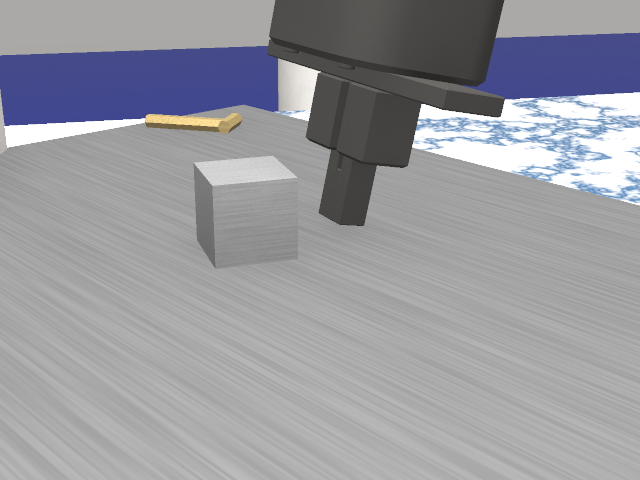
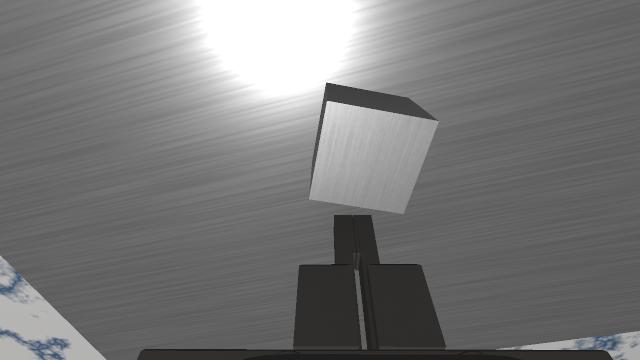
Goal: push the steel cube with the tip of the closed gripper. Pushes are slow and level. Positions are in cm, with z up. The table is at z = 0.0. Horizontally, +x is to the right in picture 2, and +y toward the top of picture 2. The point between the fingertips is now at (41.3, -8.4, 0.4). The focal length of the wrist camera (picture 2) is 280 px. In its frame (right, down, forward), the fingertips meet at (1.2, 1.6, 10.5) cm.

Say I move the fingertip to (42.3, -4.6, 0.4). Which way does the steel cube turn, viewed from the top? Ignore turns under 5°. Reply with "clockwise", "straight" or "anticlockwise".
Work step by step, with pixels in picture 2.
The push goes from (351, 223) to (391, 125).
In picture 2, it goes mostly up.
The center of mass is at (362, 144). Projected to the push's height, it's at (359, 134).
The push's line passes right of the center of mass.
Pushing up, right of the center of mass, turns it counterclockwise.
Answer: anticlockwise

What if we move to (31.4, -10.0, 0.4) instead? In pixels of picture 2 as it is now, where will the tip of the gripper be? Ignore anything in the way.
(105, 253)
